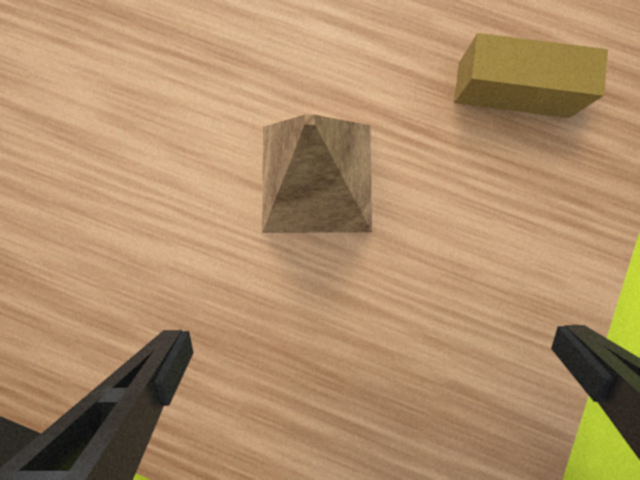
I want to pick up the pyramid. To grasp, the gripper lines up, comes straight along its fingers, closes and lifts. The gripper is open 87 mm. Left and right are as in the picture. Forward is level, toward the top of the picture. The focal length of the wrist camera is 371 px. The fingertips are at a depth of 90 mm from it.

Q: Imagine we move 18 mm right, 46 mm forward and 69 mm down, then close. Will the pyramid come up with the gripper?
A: No.

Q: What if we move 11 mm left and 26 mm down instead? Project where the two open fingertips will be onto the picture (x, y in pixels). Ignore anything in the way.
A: [188, 326] and [467, 322]

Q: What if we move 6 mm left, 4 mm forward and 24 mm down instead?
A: [202, 314] and [485, 311]

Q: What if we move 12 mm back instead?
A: [190, 393] and [555, 390]

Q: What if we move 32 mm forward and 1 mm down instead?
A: [198, 211] and [542, 205]
